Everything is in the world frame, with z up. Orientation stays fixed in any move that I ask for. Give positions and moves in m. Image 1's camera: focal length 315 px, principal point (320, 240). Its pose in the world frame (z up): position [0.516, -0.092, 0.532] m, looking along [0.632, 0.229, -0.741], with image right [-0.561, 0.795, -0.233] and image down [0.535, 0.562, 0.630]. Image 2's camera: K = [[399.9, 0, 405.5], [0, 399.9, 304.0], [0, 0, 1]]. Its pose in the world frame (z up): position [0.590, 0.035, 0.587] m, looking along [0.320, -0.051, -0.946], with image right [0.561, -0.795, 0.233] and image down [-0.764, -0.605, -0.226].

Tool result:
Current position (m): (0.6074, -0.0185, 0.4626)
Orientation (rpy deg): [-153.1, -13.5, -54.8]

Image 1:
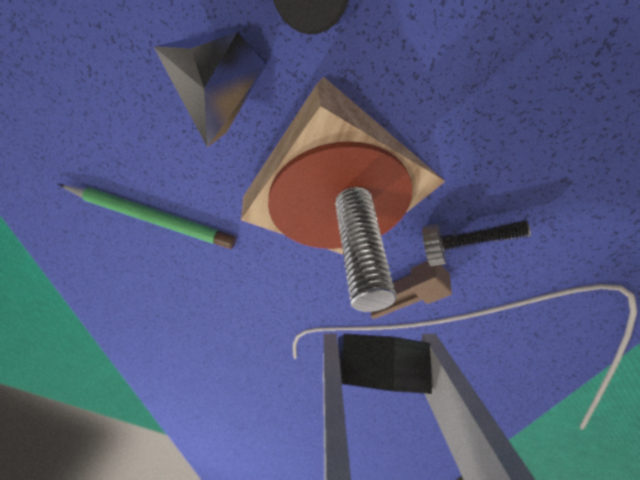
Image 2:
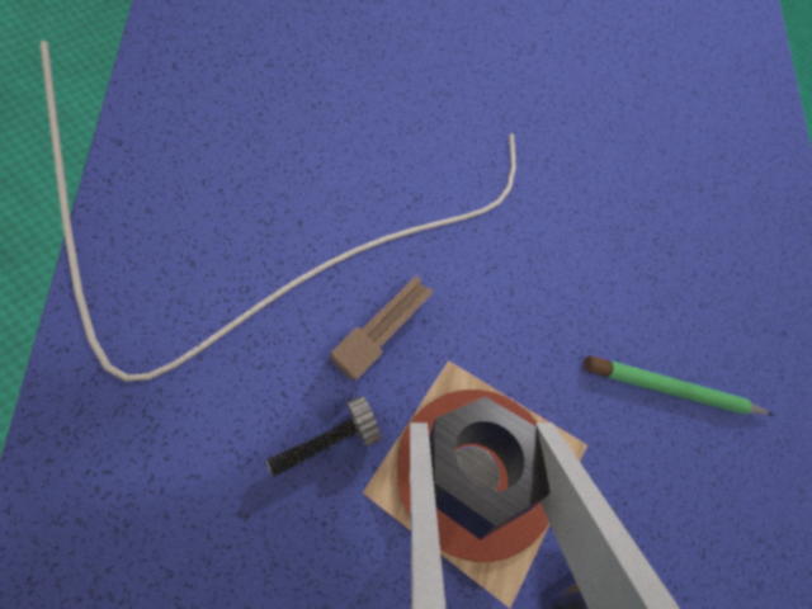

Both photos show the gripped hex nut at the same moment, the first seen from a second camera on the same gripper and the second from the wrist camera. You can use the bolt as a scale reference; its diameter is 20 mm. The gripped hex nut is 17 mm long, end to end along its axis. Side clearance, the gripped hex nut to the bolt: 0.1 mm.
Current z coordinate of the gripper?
0.4626
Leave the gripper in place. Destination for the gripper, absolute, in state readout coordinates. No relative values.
(0.6074, -0.0185, 0.4626)
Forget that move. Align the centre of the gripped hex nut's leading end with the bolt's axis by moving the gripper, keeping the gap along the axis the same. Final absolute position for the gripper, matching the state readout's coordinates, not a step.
(0.6081, -0.0180, 0.4624)
